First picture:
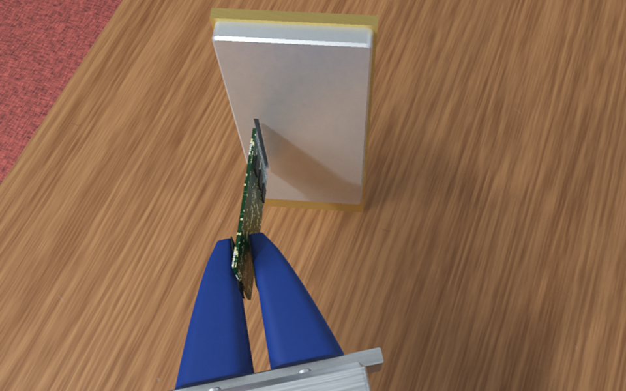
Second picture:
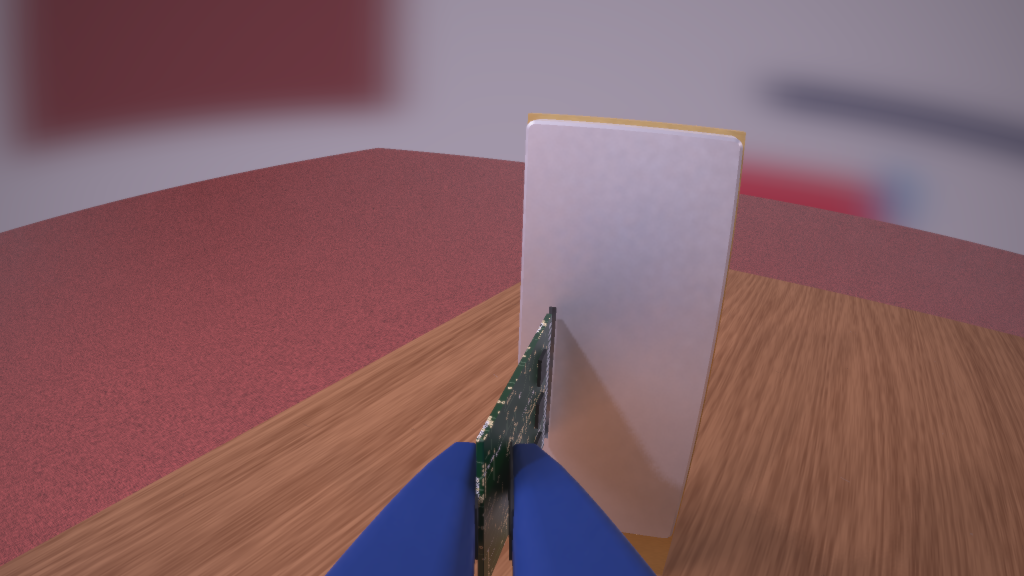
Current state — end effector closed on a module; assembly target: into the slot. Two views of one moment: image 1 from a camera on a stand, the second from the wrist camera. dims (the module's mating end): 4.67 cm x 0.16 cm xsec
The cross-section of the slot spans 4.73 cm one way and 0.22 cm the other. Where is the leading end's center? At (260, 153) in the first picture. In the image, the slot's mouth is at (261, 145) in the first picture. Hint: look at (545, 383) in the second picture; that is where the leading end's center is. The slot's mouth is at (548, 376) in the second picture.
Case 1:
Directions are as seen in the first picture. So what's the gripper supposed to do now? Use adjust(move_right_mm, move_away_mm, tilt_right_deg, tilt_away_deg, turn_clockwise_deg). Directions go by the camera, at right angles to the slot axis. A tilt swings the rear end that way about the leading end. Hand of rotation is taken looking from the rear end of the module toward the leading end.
adjust(0.0, 0.0, 0, 0, 0)

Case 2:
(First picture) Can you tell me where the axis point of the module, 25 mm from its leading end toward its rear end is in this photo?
(253, 201)

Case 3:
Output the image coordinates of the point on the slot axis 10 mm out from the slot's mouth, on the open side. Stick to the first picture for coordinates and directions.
(259, 163)

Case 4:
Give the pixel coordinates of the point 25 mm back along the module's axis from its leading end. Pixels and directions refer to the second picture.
(525, 427)

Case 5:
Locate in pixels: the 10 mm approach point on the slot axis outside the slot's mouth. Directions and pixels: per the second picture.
(541, 392)

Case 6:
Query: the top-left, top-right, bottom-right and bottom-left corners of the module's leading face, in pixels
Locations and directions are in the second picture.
(546, 314), (552, 315), (544, 443), (539, 442)

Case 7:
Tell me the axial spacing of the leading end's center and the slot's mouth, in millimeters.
4.4 mm

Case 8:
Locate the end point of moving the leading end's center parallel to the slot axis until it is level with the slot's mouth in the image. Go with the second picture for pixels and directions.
(548, 376)

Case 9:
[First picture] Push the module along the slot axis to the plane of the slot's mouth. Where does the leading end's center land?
(261, 145)
